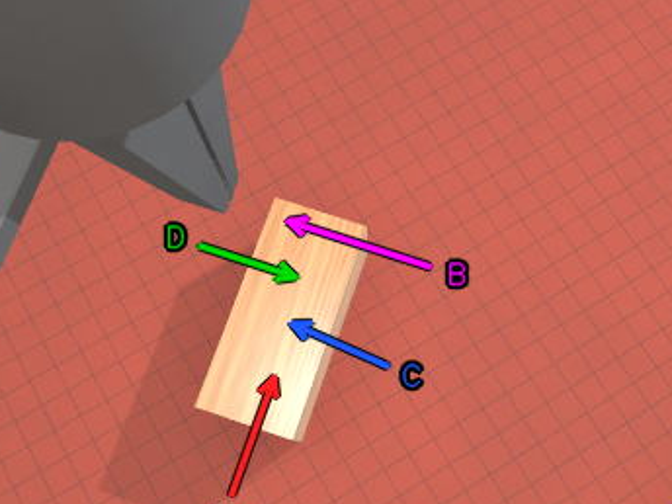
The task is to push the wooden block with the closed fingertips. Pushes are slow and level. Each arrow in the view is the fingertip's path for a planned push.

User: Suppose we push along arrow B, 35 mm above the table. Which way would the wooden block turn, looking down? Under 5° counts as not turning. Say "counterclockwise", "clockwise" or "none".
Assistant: counterclockwise
